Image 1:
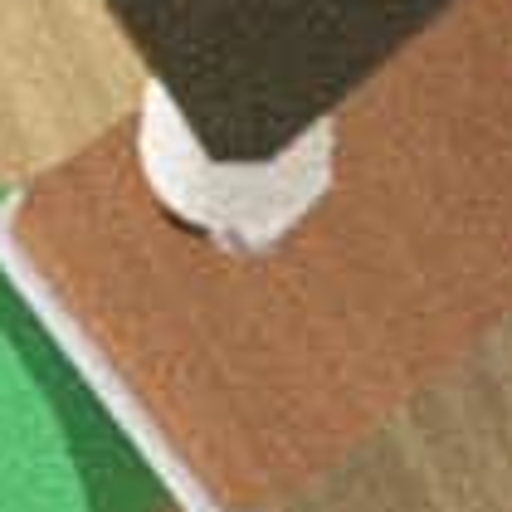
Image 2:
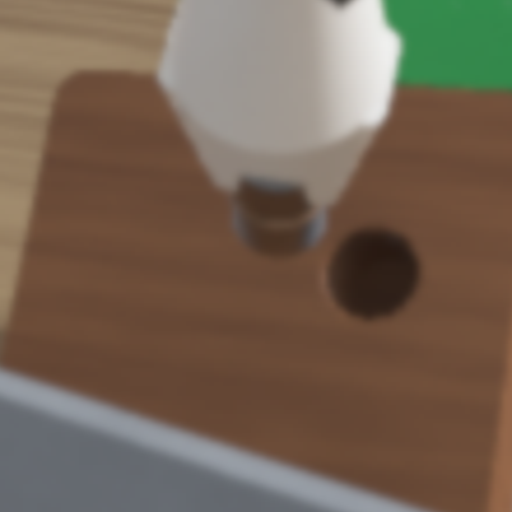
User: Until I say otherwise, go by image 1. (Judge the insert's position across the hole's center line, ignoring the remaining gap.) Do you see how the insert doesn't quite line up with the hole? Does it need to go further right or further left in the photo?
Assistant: It needs to go further left.
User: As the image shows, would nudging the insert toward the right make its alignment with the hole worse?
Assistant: Yes
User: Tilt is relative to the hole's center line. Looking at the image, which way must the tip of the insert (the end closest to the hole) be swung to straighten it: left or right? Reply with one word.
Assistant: left
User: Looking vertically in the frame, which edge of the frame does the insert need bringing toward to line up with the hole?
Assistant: The top edge
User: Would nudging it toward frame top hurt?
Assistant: No
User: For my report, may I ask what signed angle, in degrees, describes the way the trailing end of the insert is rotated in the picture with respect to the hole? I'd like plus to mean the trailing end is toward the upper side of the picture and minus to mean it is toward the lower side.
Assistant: +3°
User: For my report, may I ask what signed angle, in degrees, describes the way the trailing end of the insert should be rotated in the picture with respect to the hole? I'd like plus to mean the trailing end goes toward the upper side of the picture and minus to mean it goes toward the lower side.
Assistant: -3°
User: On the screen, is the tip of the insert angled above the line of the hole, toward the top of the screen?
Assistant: No
